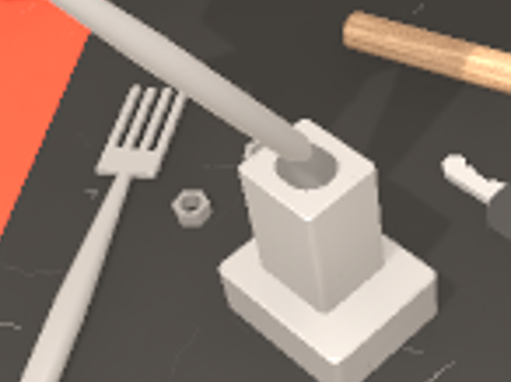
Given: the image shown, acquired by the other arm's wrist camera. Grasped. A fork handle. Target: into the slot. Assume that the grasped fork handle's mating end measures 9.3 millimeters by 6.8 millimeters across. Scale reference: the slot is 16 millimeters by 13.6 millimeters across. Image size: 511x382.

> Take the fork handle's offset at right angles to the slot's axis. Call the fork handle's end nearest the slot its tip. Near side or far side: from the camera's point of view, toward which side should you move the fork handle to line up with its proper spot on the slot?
Far side
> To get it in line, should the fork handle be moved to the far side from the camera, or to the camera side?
To the far side from the camera, 6.6 mm.
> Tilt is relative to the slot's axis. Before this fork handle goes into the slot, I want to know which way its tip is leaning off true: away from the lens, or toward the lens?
Away from the lens
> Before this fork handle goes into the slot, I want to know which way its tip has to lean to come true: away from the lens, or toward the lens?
Toward the lens
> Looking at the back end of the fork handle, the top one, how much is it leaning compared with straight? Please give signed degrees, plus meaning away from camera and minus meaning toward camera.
-13°
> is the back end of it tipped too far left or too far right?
left
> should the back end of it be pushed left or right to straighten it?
right
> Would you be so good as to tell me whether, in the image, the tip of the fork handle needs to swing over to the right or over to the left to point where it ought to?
It needs to swing 29° over to the left.
